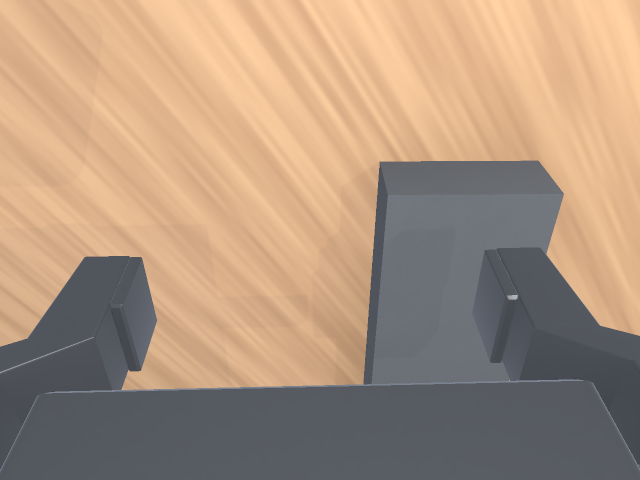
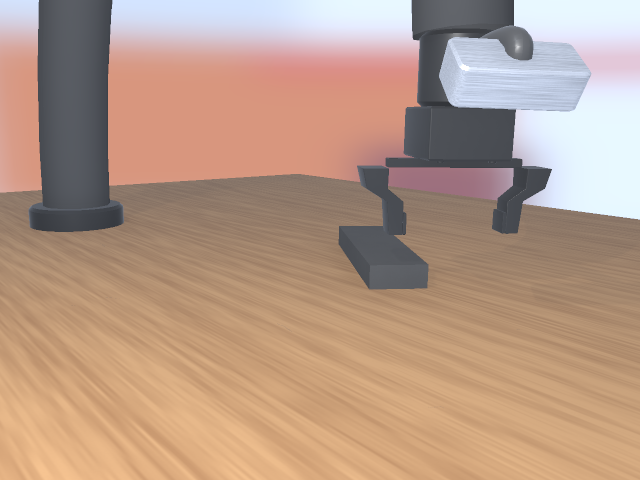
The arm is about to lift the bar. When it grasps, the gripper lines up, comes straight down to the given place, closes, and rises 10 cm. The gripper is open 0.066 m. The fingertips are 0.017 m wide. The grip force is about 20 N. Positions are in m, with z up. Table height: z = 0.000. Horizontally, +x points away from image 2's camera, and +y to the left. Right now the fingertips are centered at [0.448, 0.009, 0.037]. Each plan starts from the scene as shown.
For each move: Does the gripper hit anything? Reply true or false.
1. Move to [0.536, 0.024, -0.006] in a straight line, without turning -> true
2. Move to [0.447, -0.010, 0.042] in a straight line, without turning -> false
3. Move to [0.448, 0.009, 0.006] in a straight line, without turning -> true
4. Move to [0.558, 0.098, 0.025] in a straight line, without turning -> false
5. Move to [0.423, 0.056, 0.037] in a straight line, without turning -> false
